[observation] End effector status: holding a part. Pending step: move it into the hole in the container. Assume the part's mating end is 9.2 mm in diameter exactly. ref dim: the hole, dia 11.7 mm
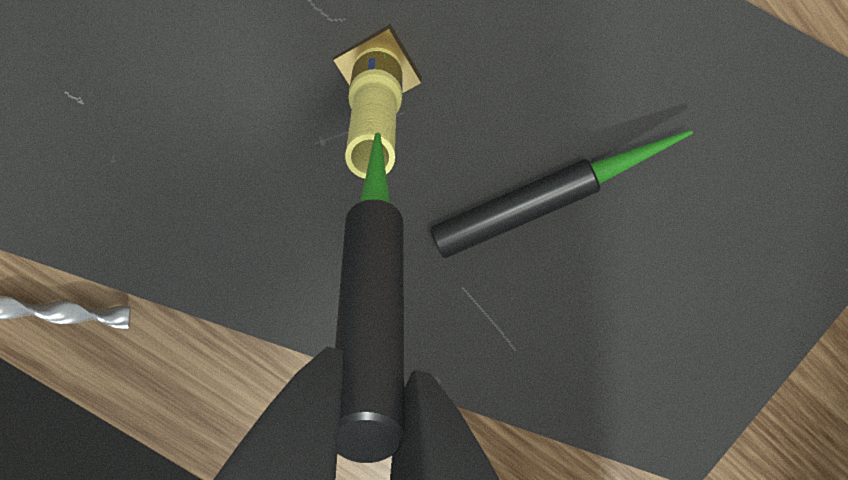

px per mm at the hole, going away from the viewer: 3.0
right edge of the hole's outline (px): (389, 158)
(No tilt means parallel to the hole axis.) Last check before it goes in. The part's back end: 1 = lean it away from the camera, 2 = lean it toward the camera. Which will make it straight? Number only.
2
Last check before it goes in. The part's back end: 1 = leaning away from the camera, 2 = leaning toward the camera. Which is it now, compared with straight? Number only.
1
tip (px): (377, 135)
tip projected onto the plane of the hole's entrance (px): (378, 125)
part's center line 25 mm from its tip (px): (375, 183)
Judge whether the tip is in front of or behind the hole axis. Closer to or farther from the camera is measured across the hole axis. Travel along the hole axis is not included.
in front
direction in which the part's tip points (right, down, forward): [-0.02, -0.61, 0.79]
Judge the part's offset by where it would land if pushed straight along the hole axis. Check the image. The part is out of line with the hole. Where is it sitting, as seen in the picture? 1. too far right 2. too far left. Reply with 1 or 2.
1
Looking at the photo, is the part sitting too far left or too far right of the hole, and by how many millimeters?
Too far right, 1.7 mm
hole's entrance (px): (370, 157)
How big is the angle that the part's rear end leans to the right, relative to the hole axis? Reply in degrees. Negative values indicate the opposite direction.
+1
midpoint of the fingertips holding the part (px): (370, 377)
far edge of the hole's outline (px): (368, 174)
